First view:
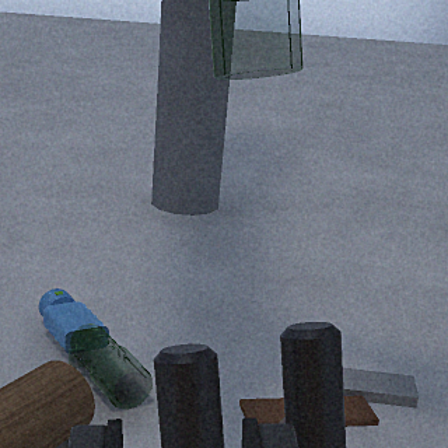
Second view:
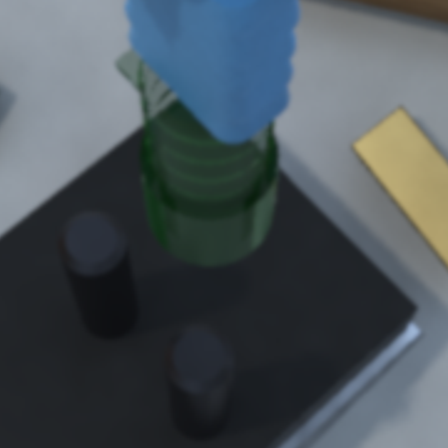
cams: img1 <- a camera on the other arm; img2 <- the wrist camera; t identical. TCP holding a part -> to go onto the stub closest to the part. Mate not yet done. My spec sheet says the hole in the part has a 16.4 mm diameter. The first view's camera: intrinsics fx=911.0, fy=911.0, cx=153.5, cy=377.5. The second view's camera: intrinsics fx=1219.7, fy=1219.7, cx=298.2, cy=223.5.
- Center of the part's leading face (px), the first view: (258, 74)
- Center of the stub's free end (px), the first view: (309, 325)
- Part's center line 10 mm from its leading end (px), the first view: (255, 30)
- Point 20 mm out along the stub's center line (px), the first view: (305, 245)
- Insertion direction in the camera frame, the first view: [0.09, 0.97, 0.22]
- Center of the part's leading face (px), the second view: (210, 207)
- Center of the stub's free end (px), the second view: (199, 356)
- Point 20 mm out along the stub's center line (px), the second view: (198, 329)
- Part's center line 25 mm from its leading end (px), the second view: (209, 145)
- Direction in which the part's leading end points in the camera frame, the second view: [-0.06, 0.36, 0.93]
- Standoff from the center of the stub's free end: 61.5 mm
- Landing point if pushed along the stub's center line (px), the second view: (209, 313)
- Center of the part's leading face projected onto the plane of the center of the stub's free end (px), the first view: (273, 325)
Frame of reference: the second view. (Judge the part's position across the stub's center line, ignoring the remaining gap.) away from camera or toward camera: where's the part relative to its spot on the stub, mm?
away from camera, 9.5 mm
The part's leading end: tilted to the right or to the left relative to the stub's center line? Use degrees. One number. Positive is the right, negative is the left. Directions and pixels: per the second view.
0
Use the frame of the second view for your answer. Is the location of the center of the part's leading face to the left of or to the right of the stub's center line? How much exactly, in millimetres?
2.4 mm right
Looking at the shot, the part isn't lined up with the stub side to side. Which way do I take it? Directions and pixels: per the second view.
Left
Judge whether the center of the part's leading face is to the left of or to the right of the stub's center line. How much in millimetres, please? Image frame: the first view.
9.1 mm left
